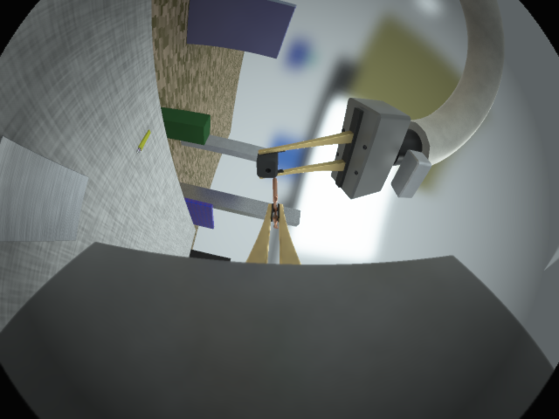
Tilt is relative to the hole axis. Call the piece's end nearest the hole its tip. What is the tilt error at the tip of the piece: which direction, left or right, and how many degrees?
Left, 2.8°
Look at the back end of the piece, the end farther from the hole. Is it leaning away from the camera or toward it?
Away
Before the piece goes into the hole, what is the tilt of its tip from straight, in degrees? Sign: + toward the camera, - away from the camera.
+2.0°
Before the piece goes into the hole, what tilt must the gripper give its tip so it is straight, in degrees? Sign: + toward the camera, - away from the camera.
-2.0°
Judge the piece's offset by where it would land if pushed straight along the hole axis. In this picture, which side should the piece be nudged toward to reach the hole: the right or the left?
It should be nudged toward the left.
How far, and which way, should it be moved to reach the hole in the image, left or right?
6.5 mm left
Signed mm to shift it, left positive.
6.5 mm
